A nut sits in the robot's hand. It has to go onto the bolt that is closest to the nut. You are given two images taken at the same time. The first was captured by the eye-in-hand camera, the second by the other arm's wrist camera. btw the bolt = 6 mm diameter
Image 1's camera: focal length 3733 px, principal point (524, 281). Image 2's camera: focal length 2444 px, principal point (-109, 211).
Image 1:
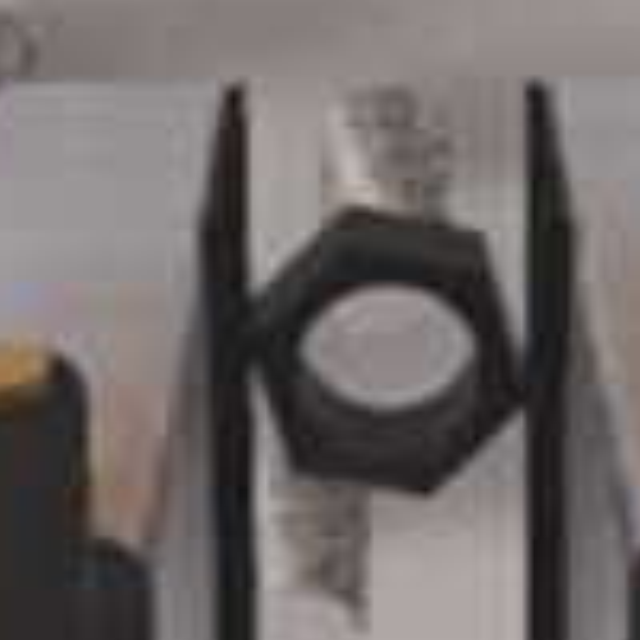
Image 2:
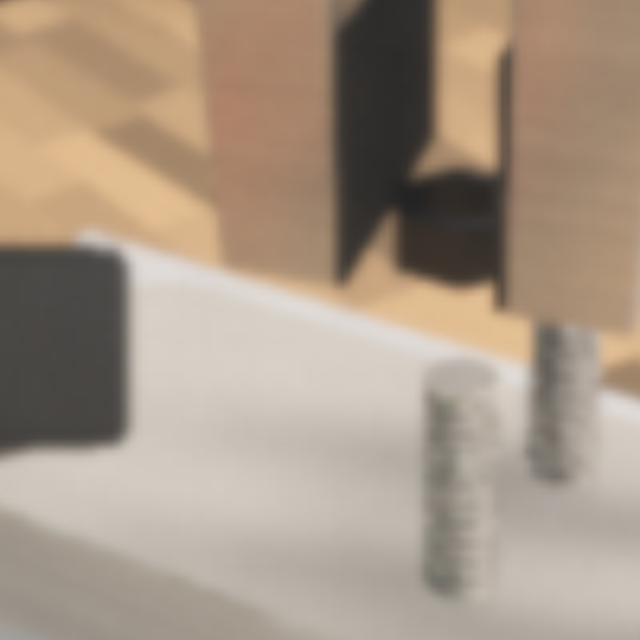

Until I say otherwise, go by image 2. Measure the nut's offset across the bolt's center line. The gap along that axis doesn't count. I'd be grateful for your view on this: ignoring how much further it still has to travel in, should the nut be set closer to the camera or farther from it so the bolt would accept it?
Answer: farther
